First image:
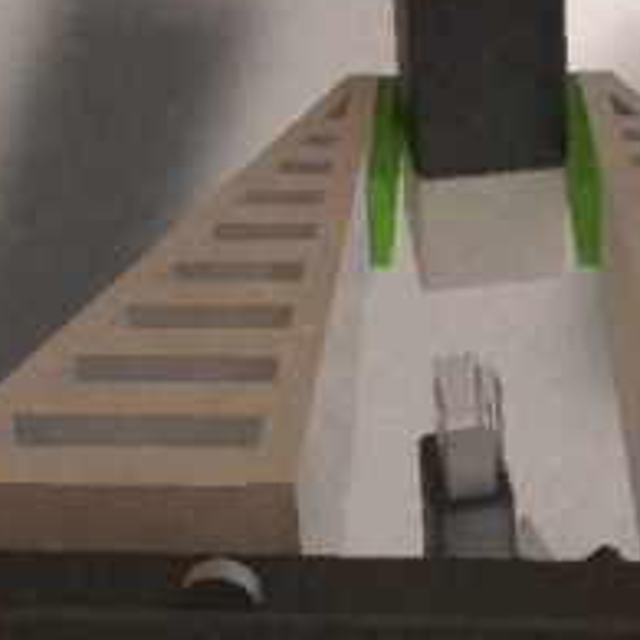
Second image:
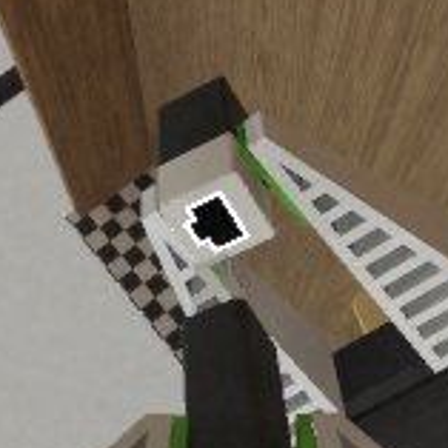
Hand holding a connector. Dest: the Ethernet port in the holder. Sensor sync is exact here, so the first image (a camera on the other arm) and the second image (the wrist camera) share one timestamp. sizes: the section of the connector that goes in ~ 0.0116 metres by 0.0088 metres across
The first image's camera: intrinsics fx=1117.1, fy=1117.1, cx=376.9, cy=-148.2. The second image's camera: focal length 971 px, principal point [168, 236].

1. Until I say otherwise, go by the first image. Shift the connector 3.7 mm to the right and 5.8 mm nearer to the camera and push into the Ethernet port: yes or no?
No. Roll the connector 2° anticlockwise, as seen from its rear end. Then make that move, and guide it straight in.
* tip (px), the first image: [461, 381]
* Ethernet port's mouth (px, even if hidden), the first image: [482, 239]
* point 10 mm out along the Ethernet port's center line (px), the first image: [484, 303]
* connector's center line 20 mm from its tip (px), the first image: [465, 492]
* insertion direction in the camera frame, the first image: [-0.06, -0.96, -0.29]
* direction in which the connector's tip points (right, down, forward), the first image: [-0.06, -0.96, -0.27]
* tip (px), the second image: [223, 280]
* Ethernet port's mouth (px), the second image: [217, 222]
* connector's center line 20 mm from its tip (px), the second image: [231, 355]
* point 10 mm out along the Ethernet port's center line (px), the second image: [220, 250]
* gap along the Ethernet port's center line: 28.2 mm
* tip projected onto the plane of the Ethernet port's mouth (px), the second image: [215, 195]
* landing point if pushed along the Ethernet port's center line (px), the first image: [454, 214]
